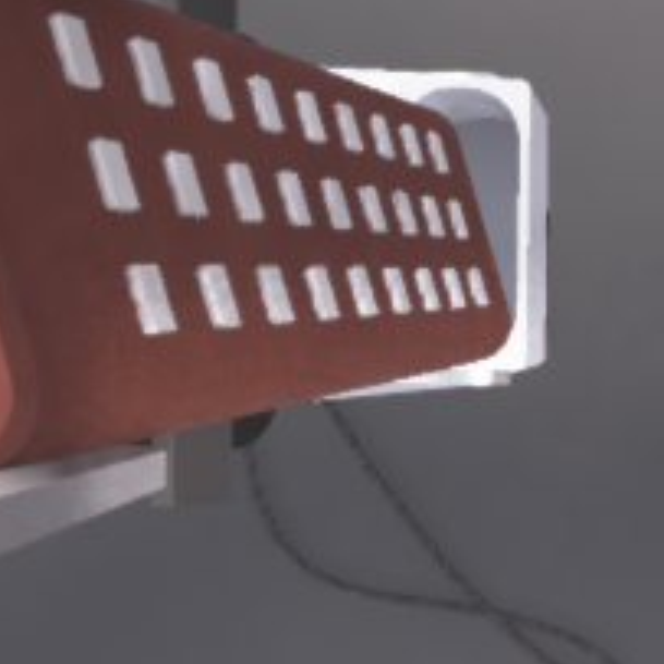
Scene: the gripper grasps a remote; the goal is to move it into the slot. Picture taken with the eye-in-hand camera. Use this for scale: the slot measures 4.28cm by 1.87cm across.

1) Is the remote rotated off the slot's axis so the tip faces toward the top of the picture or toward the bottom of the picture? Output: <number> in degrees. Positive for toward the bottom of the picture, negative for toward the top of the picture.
-1.9

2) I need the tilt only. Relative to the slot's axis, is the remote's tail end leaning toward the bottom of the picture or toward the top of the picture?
down

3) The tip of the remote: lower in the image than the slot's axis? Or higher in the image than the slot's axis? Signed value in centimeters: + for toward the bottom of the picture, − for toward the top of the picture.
0.3

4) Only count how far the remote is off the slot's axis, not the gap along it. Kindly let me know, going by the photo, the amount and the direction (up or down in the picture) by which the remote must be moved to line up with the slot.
Up, 3 mm

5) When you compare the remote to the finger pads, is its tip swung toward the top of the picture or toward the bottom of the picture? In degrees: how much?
2.1° up

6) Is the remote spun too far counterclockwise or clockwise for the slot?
Counterclockwise

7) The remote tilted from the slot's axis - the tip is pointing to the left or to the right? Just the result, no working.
right

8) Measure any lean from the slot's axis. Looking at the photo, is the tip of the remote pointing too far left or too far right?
It's pointing too far right.

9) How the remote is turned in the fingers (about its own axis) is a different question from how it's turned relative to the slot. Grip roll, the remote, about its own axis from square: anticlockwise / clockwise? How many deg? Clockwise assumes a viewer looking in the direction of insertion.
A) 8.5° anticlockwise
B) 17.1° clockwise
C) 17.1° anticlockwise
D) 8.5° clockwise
C

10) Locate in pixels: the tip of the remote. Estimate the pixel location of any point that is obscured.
(443, 237)

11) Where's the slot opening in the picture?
(458, 224)

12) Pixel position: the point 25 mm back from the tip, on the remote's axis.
(391, 233)

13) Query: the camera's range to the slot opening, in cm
25.3 cm

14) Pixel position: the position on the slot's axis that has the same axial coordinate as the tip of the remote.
(439, 214)

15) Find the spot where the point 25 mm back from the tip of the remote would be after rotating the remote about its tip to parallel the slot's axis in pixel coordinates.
(415, 226)

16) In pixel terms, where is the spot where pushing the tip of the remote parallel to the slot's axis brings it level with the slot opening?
(461, 245)
